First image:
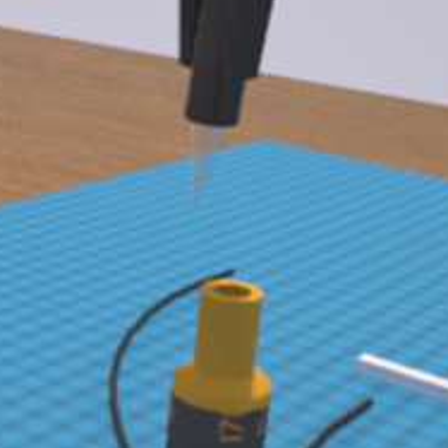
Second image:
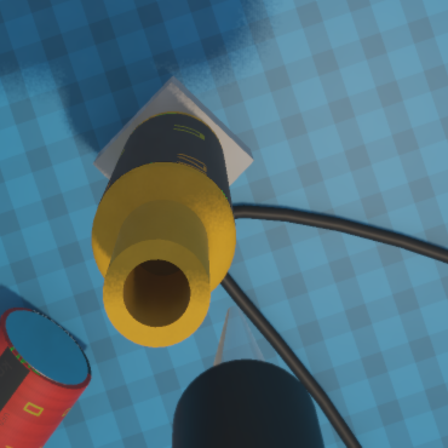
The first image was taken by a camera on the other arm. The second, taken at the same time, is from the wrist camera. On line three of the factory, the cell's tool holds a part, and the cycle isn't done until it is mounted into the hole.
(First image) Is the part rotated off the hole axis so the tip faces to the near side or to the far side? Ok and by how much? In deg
3.5° to the near side
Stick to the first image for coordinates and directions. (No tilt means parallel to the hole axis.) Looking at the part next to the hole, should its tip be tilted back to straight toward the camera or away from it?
Its tip should be tilted back away from the camera.
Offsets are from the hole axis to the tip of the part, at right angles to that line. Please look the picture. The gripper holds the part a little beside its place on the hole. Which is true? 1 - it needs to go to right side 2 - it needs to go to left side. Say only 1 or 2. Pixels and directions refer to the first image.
1
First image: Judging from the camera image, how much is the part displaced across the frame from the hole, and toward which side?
13.2 mm toward the left
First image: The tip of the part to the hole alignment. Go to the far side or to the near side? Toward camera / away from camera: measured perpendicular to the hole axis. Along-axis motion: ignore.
Near side
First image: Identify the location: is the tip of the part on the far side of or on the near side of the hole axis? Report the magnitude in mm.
5.1 mm to the far side
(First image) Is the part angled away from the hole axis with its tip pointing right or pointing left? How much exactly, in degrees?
4.1° left
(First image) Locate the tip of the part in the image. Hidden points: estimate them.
(196, 202)
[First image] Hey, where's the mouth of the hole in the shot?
(232, 290)
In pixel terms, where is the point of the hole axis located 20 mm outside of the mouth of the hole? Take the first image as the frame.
(239, 226)
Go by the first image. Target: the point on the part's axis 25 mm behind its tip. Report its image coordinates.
(211, 119)
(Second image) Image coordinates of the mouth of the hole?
(156, 293)
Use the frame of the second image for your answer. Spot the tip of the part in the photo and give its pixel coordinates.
(234, 312)
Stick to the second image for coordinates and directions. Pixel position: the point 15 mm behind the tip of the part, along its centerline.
(240, 375)
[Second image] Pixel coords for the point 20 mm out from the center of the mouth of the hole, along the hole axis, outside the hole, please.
(149, 346)
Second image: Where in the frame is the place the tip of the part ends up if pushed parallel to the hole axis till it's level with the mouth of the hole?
(227, 253)
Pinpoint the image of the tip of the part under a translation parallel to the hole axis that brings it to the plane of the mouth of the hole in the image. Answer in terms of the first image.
(188, 280)
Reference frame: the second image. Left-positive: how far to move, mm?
12.2 mm
